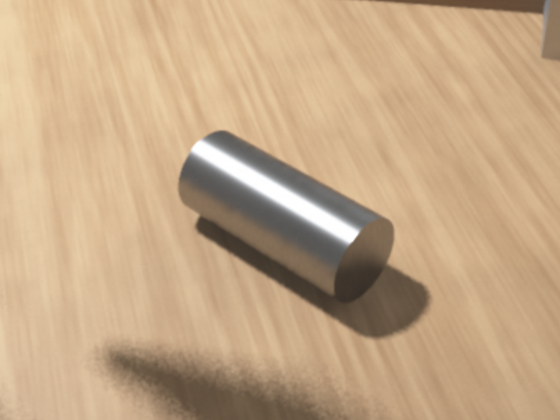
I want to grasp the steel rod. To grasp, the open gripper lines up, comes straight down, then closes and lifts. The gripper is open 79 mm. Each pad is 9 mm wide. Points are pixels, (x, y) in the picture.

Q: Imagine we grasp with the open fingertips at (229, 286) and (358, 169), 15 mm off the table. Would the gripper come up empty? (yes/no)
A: no
